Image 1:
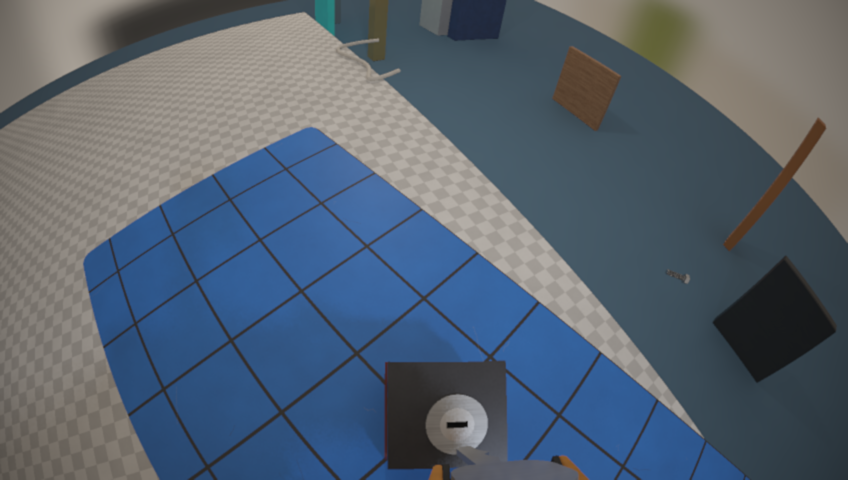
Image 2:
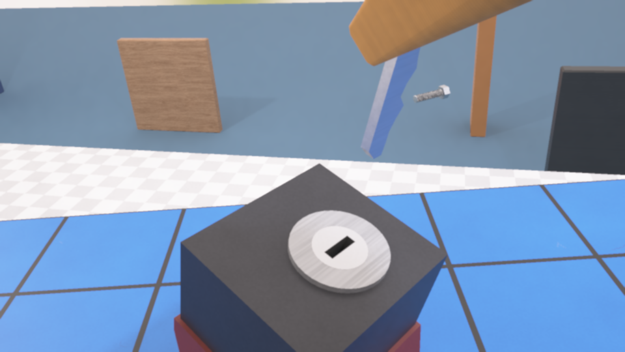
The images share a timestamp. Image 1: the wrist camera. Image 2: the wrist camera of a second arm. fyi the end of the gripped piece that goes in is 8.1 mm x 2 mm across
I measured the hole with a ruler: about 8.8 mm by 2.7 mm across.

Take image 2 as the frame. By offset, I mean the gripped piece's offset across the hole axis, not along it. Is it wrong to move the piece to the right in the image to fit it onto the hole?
Yes
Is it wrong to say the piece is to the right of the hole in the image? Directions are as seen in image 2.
No
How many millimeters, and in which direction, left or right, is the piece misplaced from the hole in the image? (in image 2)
1.6 mm, right
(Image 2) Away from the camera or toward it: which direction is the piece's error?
Toward the camera.
